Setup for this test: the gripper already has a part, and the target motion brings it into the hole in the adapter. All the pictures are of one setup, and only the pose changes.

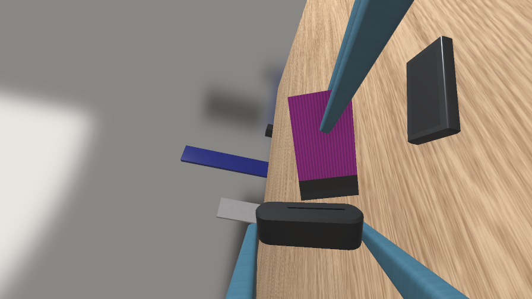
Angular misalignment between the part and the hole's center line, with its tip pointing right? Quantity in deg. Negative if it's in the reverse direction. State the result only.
6.2

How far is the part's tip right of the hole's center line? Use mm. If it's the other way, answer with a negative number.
6.2
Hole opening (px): (315, 208)
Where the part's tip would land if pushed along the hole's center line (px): (329, 208)
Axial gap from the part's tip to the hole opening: 6.2 mm

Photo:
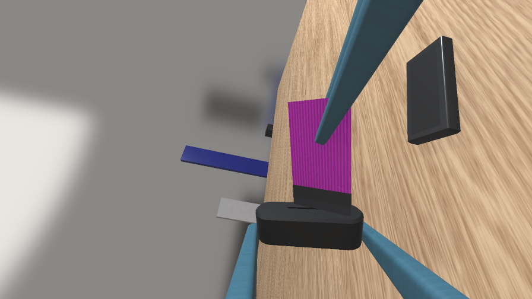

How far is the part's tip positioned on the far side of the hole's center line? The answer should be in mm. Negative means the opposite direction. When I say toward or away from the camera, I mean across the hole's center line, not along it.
-5.7

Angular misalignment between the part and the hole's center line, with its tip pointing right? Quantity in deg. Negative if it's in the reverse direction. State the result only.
2.0

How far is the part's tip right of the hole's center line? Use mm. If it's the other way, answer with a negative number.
2.1
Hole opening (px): (315, 208)
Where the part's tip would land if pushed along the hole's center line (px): (320, 215)
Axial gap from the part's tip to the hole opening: 3.6 mm

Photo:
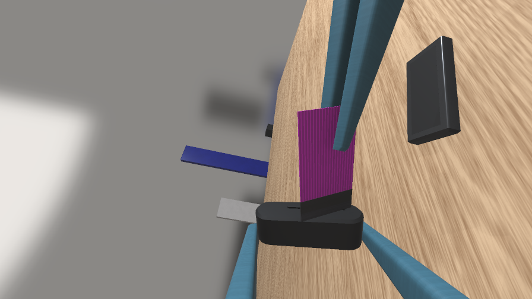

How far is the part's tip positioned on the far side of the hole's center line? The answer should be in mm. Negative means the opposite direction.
-4.0

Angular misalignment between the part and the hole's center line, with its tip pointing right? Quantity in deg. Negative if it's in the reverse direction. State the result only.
0.0

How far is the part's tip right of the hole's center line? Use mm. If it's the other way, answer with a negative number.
5.0
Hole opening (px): (315, 208)
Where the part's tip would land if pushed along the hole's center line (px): (326, 214)
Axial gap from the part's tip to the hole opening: 0.1 mm

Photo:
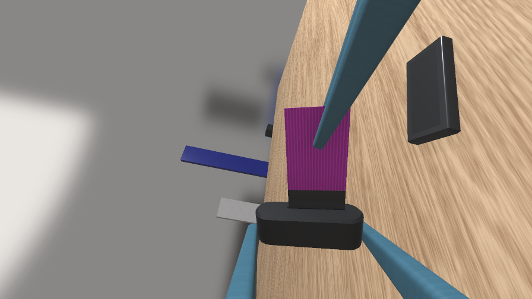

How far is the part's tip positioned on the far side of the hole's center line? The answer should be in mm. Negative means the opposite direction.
-0.3

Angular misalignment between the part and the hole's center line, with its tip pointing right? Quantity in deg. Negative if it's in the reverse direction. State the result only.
-0.3

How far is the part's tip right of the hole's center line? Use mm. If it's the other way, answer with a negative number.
0.1
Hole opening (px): (315, 208)
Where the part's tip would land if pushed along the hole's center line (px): (315, 208)
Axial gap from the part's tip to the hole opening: 0.2 mm

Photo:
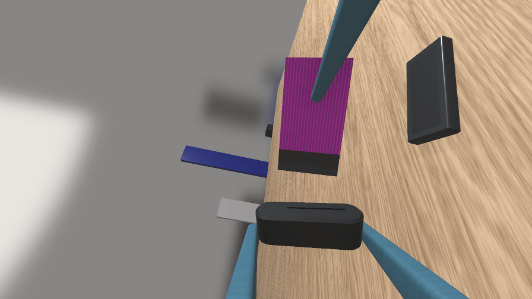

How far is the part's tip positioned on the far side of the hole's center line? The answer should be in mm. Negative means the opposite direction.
-1.4

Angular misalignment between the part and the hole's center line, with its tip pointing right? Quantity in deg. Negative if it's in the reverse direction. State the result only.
-6.3

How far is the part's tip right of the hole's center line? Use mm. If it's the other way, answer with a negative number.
-4.1
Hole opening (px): (315, 208)
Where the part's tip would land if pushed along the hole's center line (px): (307, 209)
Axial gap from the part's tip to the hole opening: 19.7 mm

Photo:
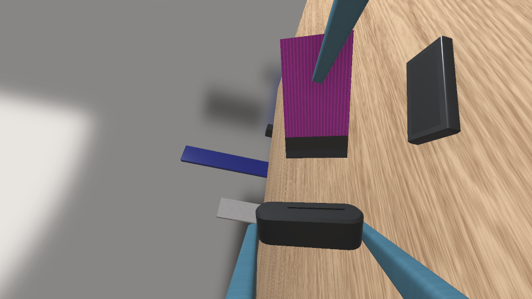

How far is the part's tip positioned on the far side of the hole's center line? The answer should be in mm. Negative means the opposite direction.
0.0

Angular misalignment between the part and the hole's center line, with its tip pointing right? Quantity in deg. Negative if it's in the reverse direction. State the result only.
0.0

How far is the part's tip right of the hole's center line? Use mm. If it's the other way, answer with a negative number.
0.0
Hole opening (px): (315, 208)
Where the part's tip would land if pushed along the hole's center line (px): (315, 208)
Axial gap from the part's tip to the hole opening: 26.5 mm

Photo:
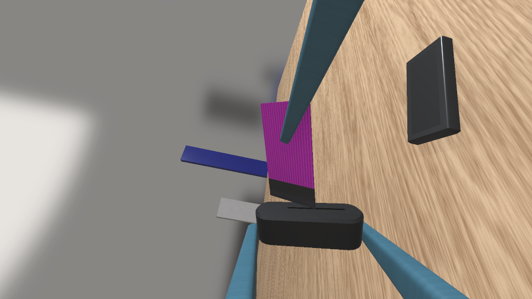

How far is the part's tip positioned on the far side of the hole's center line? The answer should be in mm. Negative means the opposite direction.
1.3

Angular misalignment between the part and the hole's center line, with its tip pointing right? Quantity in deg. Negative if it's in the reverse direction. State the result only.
2.1

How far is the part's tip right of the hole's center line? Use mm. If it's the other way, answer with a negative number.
-12.0
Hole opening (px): (315, 208)
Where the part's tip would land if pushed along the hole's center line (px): (291, 205)
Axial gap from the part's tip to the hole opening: 2.8 mm
